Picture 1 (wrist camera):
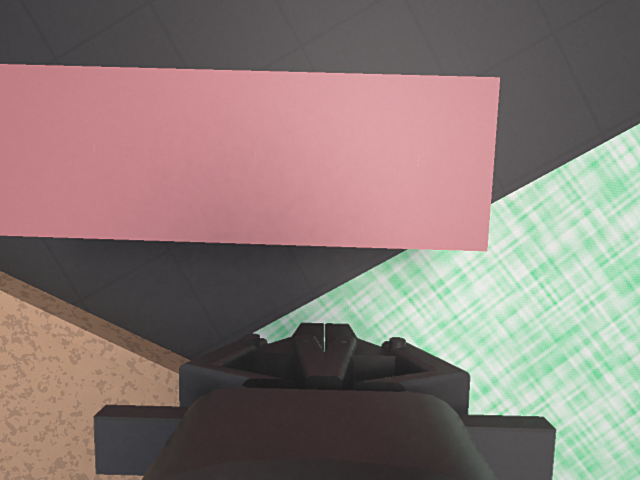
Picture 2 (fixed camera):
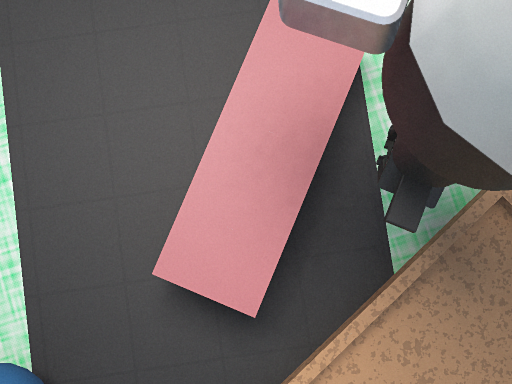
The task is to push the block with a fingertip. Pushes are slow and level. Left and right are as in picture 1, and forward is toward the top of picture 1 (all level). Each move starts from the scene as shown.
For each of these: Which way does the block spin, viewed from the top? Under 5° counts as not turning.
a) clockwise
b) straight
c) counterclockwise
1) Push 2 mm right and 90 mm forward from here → c
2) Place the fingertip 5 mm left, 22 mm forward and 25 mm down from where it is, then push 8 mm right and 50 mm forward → c
